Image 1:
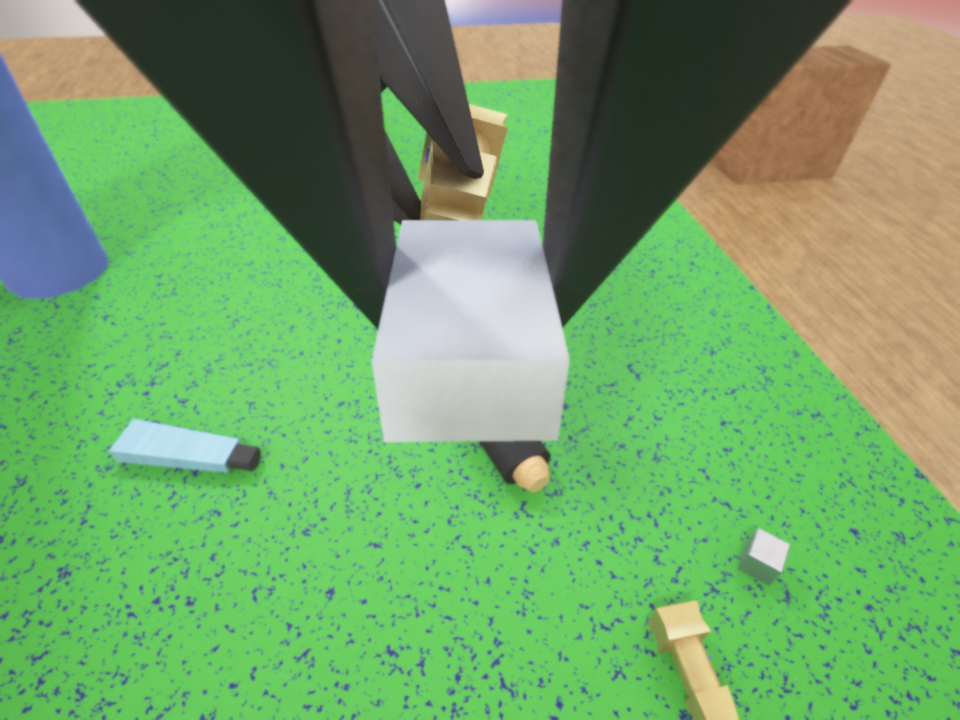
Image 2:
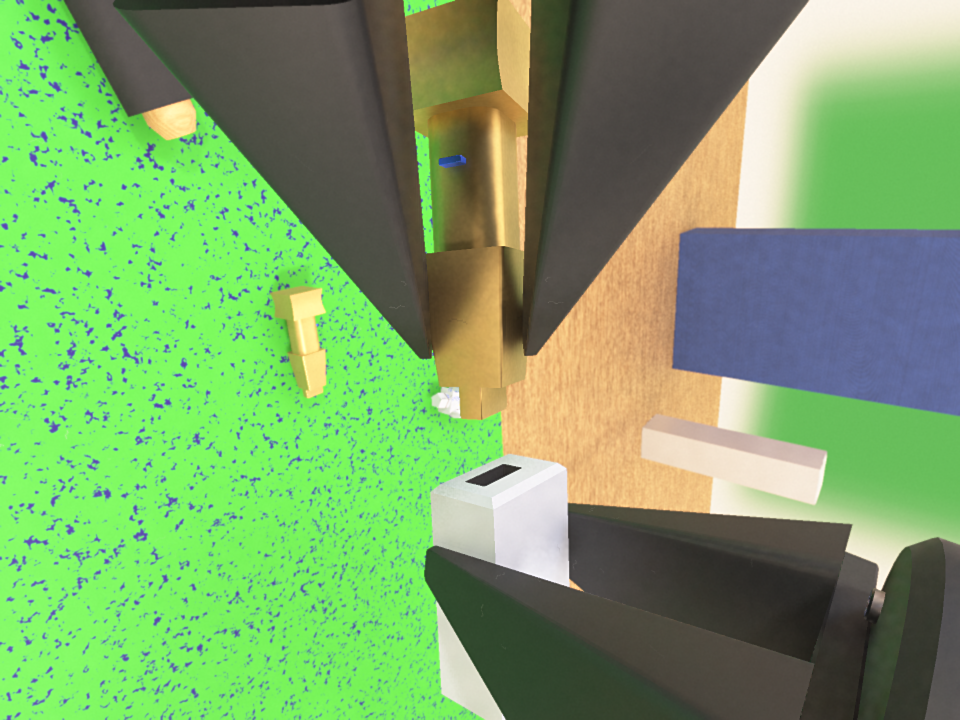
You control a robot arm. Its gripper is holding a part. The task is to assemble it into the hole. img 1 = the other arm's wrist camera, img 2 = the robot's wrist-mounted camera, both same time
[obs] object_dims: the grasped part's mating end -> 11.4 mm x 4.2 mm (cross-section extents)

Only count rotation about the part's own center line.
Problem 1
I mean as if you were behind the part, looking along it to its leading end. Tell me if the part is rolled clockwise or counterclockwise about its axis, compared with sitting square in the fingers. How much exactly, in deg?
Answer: Clockwise, 25°
